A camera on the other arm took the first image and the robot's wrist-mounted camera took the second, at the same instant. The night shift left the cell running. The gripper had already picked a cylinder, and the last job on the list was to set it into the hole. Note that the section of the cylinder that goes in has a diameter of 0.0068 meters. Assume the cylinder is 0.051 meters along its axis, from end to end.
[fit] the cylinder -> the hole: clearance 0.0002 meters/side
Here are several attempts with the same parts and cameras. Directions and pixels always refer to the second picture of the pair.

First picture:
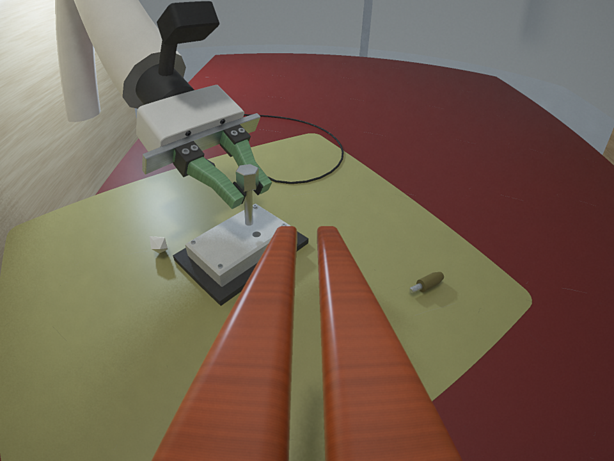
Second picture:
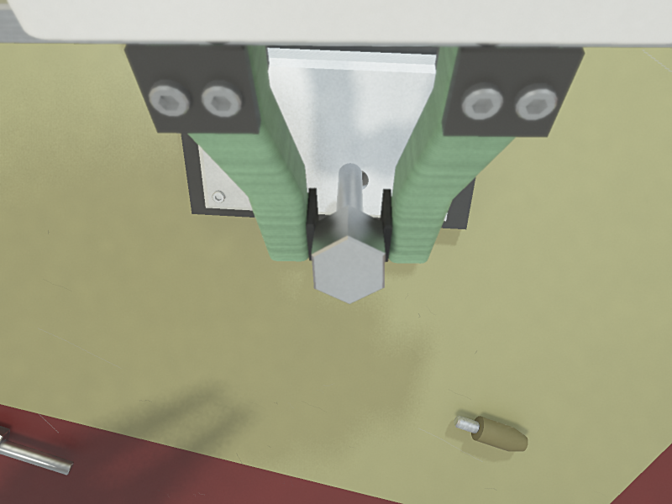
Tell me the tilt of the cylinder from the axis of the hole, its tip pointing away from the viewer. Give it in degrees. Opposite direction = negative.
0
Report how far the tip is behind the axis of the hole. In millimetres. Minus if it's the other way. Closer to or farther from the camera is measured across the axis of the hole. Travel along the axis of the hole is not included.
-6.1
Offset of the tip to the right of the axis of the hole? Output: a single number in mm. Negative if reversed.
-2.2

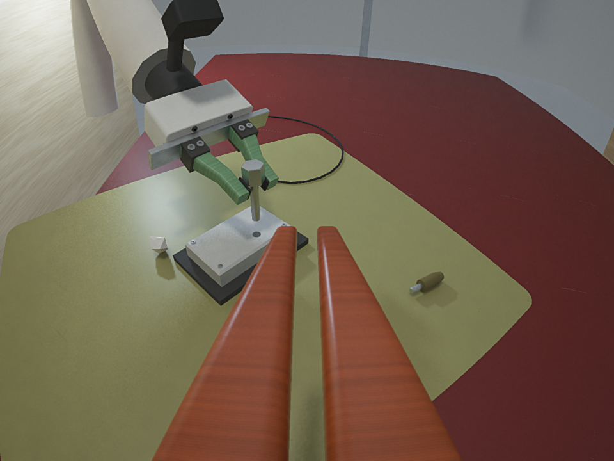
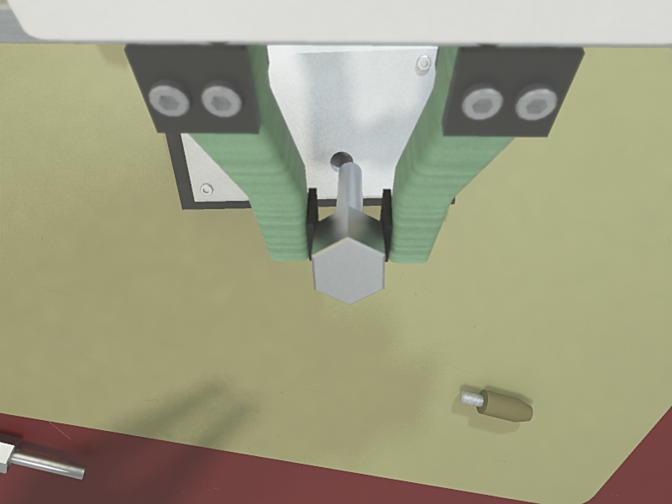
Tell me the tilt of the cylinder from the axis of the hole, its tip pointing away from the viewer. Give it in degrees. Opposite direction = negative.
0
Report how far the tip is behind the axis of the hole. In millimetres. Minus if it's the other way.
-2.7
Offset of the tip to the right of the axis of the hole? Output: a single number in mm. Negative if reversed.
+2.6

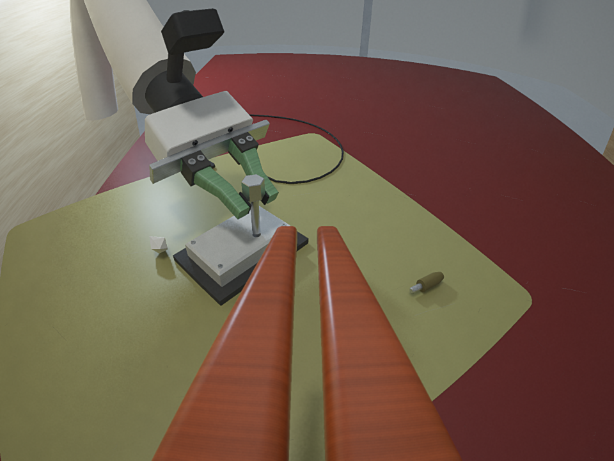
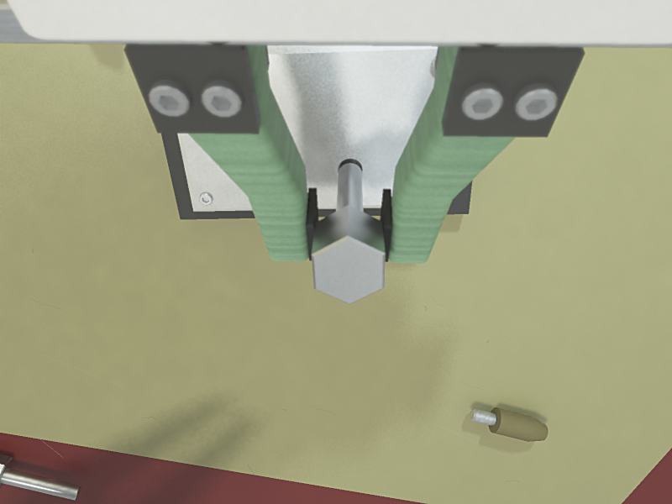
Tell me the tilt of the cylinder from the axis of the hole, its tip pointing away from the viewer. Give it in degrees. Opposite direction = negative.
0
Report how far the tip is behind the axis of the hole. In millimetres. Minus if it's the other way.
0.0
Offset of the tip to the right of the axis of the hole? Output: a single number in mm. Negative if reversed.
0.0
